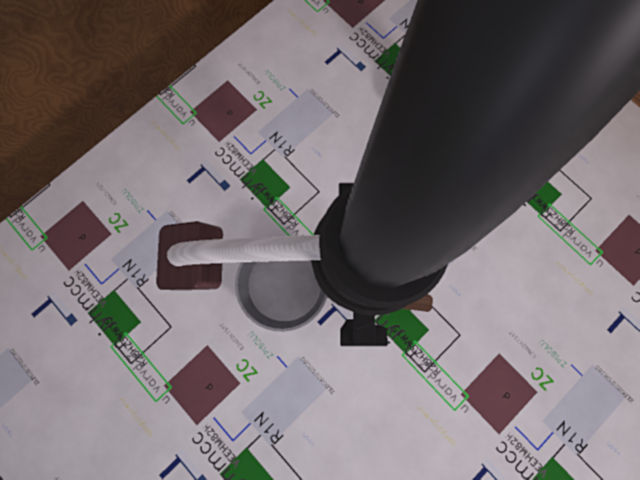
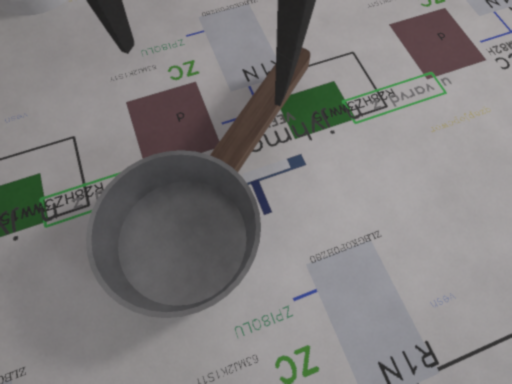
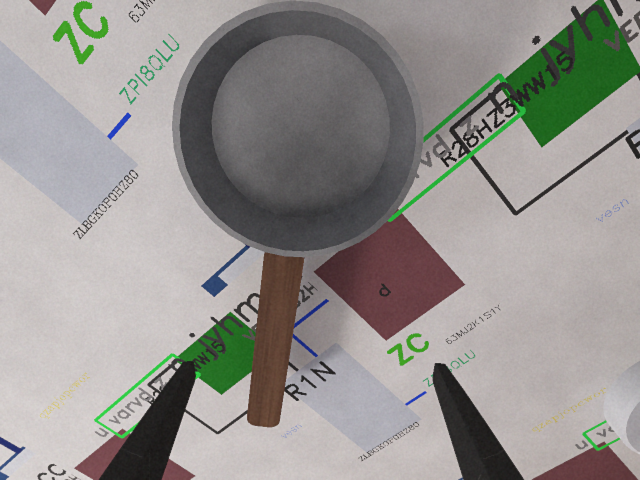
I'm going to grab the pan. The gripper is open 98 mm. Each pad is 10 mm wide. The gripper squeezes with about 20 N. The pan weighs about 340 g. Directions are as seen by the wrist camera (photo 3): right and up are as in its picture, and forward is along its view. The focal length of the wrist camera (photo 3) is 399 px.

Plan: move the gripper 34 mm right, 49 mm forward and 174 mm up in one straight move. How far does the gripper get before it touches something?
About 151 mm

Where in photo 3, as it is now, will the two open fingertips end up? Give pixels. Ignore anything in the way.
(287, 13) and (470, 16)
